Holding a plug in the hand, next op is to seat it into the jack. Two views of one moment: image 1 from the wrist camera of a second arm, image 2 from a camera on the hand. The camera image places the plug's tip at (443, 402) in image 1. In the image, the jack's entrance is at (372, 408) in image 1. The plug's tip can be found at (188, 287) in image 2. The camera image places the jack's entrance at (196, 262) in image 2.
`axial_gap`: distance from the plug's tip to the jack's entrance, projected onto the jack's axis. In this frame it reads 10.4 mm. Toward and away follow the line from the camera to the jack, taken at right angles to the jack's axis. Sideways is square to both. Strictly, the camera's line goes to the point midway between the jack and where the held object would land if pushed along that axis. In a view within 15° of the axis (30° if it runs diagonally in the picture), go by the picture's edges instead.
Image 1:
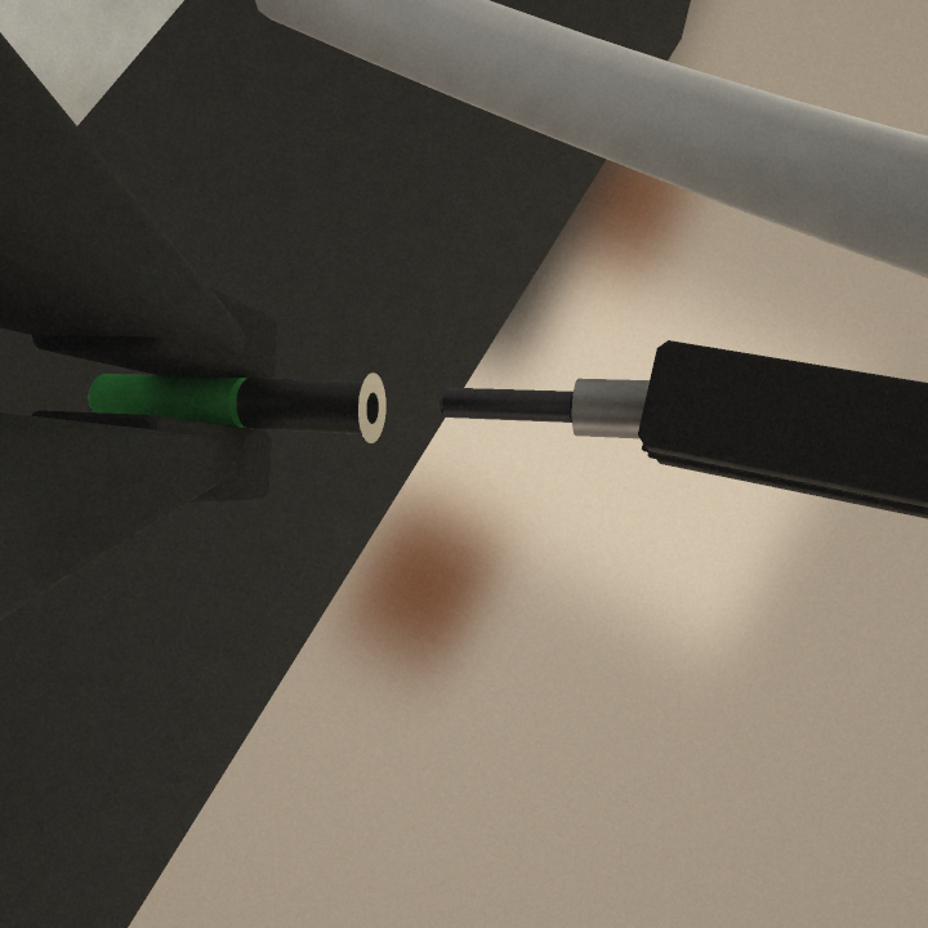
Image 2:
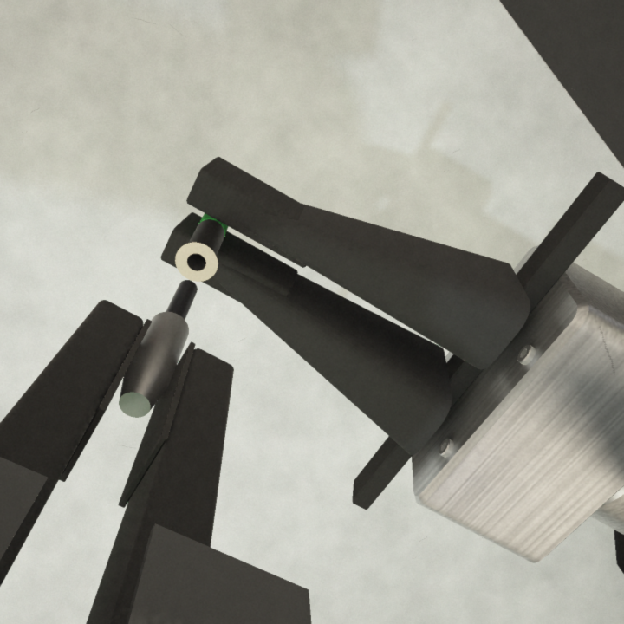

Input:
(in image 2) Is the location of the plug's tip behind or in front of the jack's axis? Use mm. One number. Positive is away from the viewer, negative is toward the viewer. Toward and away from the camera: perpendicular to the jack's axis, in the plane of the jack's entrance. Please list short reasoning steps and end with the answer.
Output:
Image 2: tip at (188, 287), jack at (196, 262)
Image 1: tip at (443, 402), jack at (372, 408)
Let g be the gap along the axis, d the offset away from image 2's camera, and s the offset to the right in image 2
s ≈ 0.7 mm
In image 2 it looks 5.5 mm out along the axis: 0.44 g + 0.9 d - 0.01 s = 5.5
In image 1 it looks 9.3 mm out along the axis: 0.92 g + 0.02 d - 0.39 s = 9.3
Solving: g = 10.4 mm, d = 1.0 mm
=> 1.0
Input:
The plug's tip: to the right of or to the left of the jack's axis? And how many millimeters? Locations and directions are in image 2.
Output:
0.7 mm right
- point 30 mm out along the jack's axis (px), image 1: (590, 416)
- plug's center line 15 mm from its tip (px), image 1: (553, 406)
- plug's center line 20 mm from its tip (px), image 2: (166, 334)
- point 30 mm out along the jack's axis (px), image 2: (166, 327)
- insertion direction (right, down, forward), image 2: [0.01, -0.47, 0.88]
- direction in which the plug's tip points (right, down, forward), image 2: [0.01, -0.47, 0.88]
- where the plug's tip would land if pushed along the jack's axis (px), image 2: (197, 267)
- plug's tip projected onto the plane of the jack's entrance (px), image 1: (370, 399)
